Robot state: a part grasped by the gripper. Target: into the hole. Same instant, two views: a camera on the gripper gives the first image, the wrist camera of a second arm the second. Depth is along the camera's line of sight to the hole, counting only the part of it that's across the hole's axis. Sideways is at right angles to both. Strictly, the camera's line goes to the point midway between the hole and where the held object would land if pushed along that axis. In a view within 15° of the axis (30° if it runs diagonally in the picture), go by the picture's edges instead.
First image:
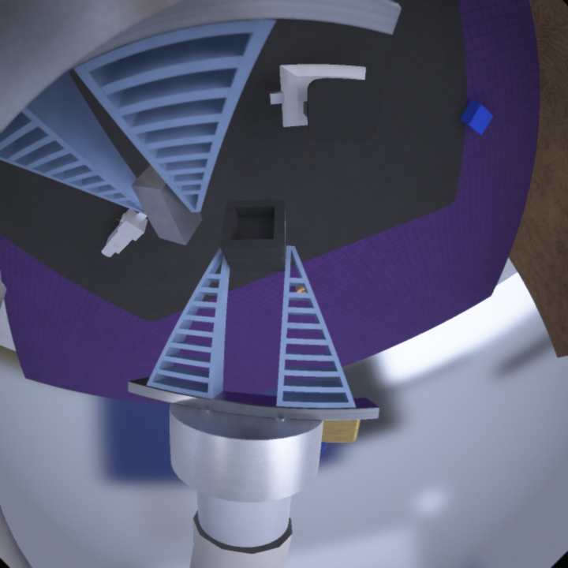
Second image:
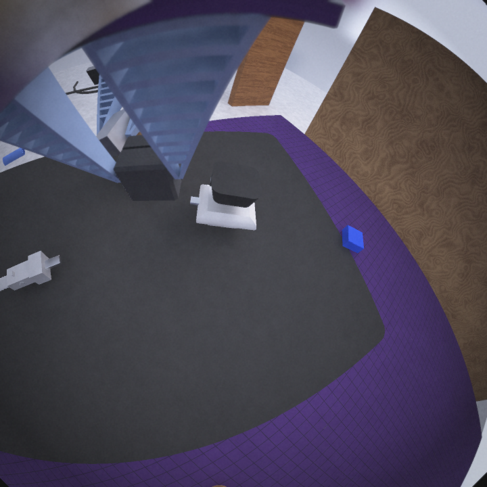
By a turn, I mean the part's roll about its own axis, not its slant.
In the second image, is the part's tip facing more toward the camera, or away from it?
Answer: Toward
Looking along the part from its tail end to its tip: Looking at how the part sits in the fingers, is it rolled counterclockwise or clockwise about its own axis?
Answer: Clockwise
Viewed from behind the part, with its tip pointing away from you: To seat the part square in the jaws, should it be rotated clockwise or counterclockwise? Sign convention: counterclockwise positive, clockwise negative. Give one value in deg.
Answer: 18
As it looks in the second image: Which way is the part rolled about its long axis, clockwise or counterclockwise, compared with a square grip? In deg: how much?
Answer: Counterclockwise, 18°
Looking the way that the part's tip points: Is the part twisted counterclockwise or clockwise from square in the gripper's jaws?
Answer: Clockwise
